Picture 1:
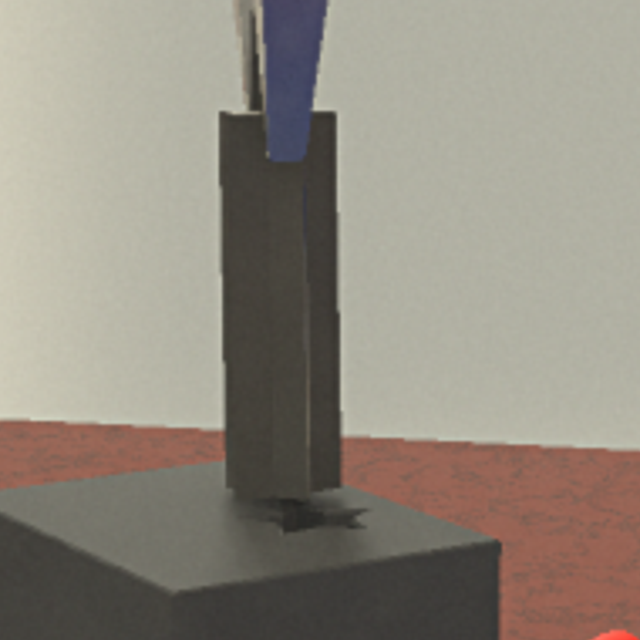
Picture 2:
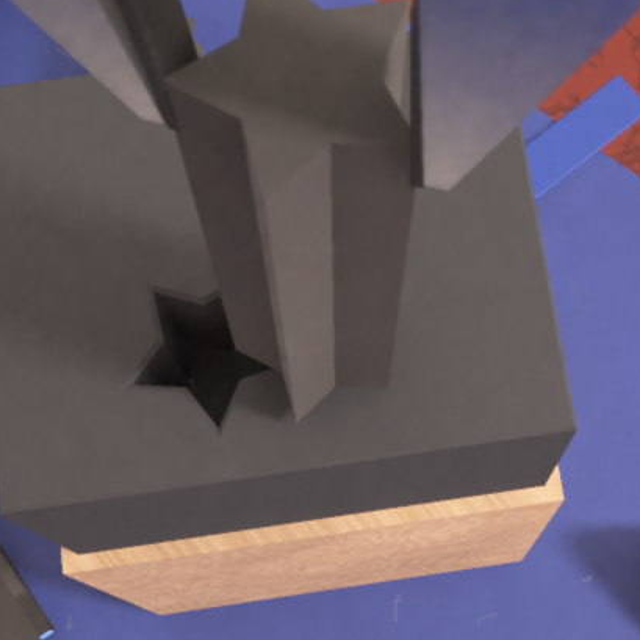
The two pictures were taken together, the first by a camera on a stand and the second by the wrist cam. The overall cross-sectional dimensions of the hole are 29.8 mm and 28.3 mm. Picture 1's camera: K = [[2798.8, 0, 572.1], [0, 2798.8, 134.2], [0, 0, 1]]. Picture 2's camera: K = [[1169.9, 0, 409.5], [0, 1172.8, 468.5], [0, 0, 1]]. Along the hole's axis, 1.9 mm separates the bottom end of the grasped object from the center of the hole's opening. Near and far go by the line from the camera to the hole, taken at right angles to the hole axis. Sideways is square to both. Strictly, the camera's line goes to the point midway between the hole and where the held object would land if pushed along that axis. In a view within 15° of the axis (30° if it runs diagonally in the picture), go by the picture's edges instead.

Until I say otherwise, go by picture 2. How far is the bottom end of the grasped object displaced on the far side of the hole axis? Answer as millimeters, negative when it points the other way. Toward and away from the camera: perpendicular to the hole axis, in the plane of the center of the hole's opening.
-8
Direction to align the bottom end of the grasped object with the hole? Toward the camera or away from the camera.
away
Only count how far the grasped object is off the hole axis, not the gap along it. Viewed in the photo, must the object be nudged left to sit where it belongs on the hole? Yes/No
Yes
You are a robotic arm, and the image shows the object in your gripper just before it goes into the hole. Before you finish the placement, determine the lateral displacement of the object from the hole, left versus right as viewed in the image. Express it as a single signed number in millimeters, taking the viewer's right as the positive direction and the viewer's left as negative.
+19 mm
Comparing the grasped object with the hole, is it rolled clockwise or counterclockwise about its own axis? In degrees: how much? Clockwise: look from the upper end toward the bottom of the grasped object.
clockwise, 23 degrees
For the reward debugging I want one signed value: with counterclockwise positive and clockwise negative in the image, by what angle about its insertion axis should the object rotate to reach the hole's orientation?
23°
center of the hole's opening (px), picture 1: (311, 517)
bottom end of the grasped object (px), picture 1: (280, 491)
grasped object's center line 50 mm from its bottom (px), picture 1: (276, 286)
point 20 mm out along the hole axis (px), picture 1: (312, 434)
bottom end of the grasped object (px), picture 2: (318, 345)
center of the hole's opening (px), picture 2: (208, 346)
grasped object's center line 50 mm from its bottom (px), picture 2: (311, 235)
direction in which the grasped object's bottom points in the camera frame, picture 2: [-0.06, 0.21, 0.98]
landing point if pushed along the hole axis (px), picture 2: (319, 349)
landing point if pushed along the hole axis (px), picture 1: (280, 498)
